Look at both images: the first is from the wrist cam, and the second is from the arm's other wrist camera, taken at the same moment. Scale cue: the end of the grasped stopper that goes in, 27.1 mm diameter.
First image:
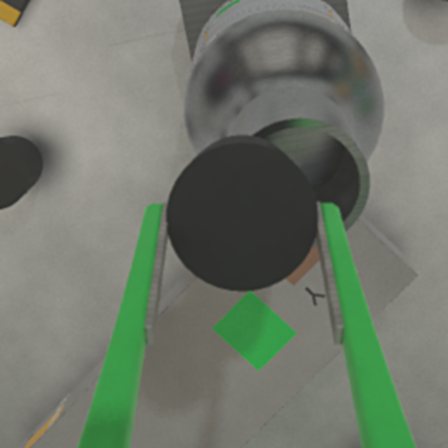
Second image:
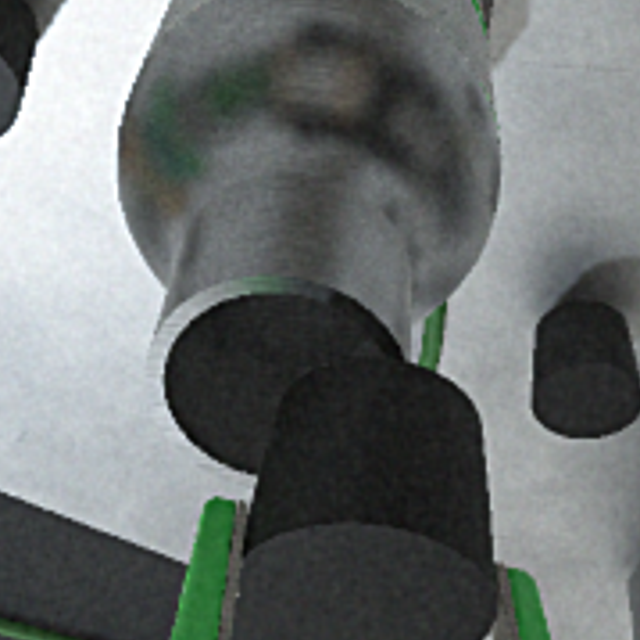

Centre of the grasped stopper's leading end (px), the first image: [242, 190]
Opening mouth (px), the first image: [298, 185]
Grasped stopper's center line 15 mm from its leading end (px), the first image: [242, 205]
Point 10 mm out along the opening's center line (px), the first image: [302, 204]
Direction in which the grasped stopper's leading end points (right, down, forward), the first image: [0.01, -0.11, 0.99]
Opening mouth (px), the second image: [277, 390]
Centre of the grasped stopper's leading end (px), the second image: [378, 429]
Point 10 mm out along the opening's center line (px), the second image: [270, 442]
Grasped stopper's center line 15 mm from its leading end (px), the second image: [369, 530]
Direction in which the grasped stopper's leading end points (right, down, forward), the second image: [0.08, -0.72, 0.68]
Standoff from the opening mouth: 2.6 mm
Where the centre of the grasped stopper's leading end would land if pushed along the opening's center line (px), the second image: [379, 416]
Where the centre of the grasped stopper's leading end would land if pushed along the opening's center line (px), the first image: [242, 185]

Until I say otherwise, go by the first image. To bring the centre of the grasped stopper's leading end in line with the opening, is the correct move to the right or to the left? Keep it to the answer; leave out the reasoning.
Right

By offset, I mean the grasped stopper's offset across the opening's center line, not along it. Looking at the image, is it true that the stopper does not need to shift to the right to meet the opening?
No

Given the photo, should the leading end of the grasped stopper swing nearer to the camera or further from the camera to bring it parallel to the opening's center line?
Nearer

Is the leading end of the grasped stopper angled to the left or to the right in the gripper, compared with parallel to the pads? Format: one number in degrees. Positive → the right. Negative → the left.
1

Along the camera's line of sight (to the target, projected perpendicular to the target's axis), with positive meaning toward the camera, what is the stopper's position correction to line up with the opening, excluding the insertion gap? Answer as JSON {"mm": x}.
{"mm": -1.5}

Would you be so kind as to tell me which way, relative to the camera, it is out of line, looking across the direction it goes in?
Toward the camera
